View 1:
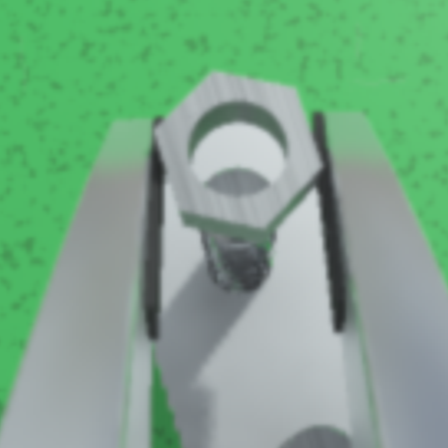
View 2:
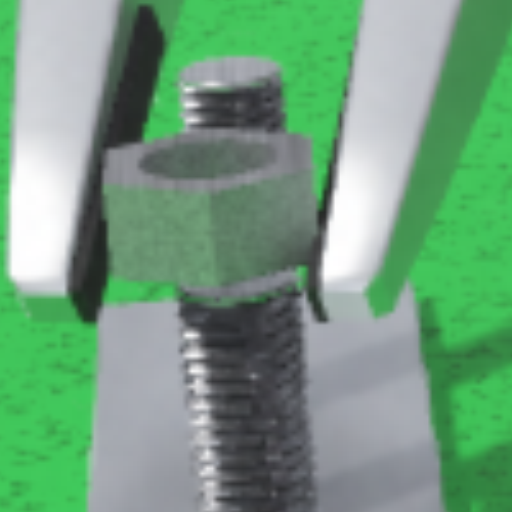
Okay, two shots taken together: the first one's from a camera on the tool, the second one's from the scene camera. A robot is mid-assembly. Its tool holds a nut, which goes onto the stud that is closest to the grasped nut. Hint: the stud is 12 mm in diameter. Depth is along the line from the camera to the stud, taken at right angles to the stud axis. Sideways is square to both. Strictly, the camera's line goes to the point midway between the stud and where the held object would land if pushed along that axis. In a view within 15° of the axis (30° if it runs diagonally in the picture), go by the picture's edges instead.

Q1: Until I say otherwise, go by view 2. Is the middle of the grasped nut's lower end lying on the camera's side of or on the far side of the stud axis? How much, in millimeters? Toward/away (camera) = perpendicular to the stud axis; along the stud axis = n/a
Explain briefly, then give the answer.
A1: View 2: bottom at [217, 253], stud at [236, 278]
View 1: bottom at [238, 168], stud at [237, 206]
Let g be the gap along the axis, d the offset away from view 2's camera, and s the offset to the right in view 2
s ≈ -1.6 mm
In view 2 it looks 2.8 mm out along the axis: 0.94 g + 0.33 d = 2.8
In view 1 it looks 5.1 mm out along the axis: 0.23 g - 0.94 d - 0.26 s = 5.1
Solving: g = 4.4 mm, d = -3.9 mm
=> 3.9 mm to the camera's side
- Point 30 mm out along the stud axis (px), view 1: [234, 146]
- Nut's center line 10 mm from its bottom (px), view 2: [209, 161]
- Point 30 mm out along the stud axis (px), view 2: [212, 1]
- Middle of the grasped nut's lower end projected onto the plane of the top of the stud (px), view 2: [220, 292]
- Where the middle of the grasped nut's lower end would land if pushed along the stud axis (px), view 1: [239, 176]
